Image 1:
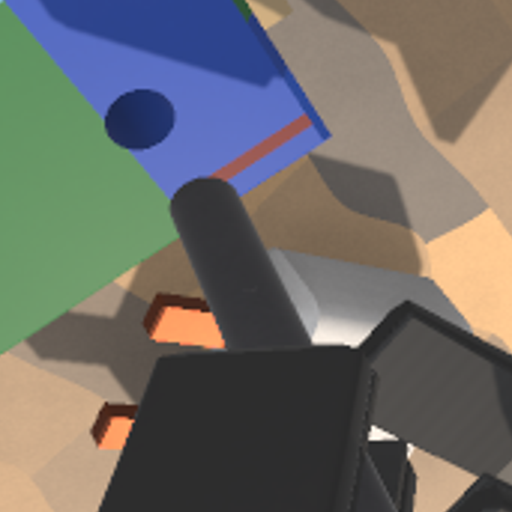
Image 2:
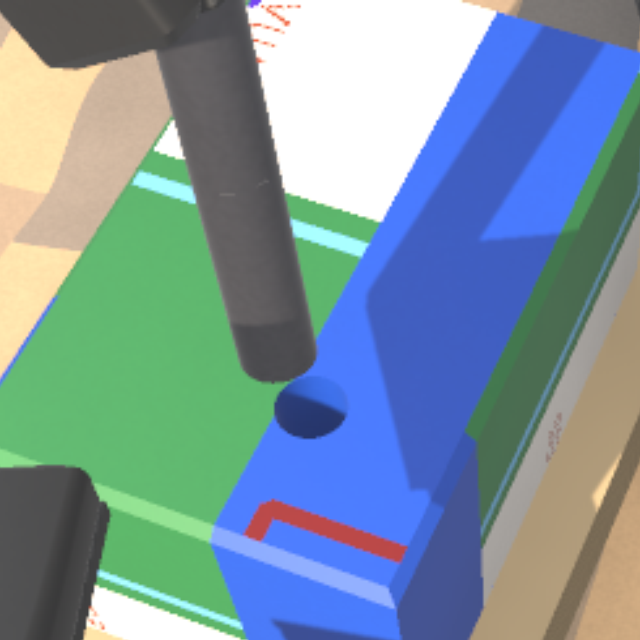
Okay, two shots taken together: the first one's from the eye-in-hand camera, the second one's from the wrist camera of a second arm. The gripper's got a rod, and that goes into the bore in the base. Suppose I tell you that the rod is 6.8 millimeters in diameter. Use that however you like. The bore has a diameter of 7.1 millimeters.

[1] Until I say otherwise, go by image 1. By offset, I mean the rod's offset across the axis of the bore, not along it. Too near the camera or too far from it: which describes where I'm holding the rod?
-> Too far from it.

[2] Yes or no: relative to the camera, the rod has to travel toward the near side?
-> Yes

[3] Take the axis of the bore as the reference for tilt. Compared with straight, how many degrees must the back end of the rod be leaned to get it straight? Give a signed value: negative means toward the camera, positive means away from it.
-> +6.9°

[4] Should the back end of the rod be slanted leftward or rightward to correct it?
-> It should be slanted rightward.
